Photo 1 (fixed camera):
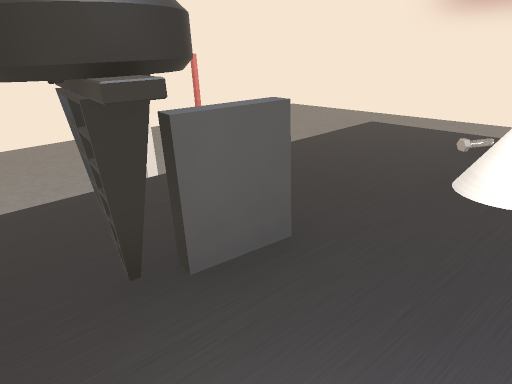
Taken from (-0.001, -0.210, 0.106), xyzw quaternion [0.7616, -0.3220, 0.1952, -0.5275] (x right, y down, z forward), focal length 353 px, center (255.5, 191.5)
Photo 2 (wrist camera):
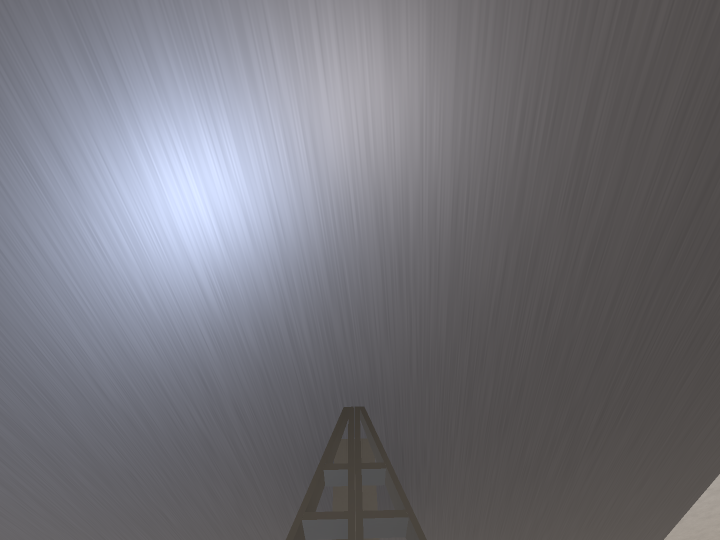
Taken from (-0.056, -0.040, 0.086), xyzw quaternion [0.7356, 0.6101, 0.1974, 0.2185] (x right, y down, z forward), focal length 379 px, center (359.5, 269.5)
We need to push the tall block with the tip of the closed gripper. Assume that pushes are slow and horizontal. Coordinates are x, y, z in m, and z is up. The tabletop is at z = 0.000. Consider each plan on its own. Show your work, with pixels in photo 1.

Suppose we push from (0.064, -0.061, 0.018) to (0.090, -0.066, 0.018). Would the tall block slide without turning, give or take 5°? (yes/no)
Center of mass: (233, 182)
Path: (147, 249) to (196, 233)
The line of the push goes through the center of mass.
That leaves almost no lever to turn it.
Answer: yes

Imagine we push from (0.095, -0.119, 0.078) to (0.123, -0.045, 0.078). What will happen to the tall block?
Center of mass: (233, 182)
Path: (273, 131) to (212, 106)
The push is 0.078 m up, and the edge of the base is 0.008 m past the center of mass.
Tipping takes table friction over about 0.1, and most tables have more.
Answer: It starts to tip over.

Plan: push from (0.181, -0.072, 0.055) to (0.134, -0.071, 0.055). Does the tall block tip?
Center of mass: (233, 182)
Path: (312, 134) to (260, 149)
The push is 0.055 m up, and the edge of the base is 0.034 m past the center of mass.
Tipping takes table friction over about 0.6, and most tables have less.
Answer: No

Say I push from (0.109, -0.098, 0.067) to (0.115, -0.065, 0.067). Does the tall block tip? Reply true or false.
Center of mass: (233, 182)
Path: (261, 145) to (224, 134)
The push is 0.067 m up, and the edge of the base is 0.008 m past the center of mass.
Tipping takes table friction over about 0.1, and most tables have more.
Answer: true
